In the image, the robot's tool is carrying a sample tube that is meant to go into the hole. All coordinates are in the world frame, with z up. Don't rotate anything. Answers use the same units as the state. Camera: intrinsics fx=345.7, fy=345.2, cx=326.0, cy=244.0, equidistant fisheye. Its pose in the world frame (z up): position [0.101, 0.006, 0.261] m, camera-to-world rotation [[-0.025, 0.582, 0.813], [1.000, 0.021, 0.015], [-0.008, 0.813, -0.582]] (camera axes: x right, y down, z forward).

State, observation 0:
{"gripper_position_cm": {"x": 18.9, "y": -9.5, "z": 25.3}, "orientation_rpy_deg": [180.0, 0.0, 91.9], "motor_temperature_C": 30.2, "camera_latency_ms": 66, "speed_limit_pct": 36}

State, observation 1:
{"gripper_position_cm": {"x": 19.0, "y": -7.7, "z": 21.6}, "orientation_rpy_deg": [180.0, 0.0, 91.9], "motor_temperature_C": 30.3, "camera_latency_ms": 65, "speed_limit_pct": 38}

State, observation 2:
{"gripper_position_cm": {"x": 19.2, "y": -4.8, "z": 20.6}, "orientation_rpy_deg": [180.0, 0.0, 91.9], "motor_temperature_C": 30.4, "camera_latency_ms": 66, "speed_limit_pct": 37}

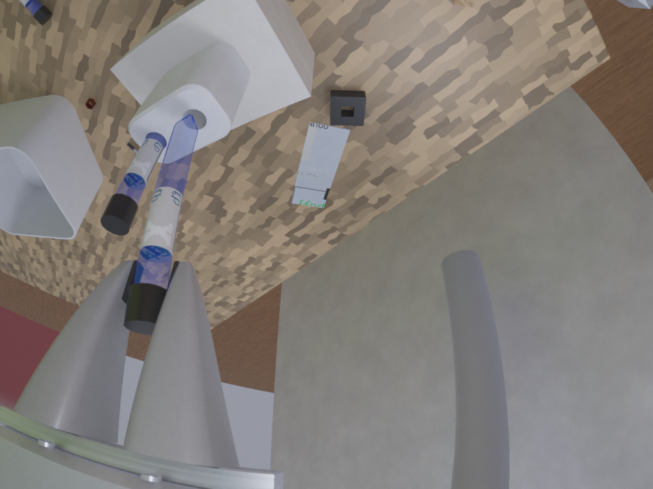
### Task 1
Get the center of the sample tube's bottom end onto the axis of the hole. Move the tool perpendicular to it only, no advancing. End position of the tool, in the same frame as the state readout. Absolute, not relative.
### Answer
{"x": 19.5, "y": -4.7, "z": 20.6}

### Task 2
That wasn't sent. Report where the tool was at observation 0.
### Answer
{"x": 18.9, "y": -9.5, "z": 25.3}

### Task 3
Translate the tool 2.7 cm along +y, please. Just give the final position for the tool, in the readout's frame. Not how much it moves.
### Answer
{"x": 19.2, "y": -2.1, "z": 20.6}
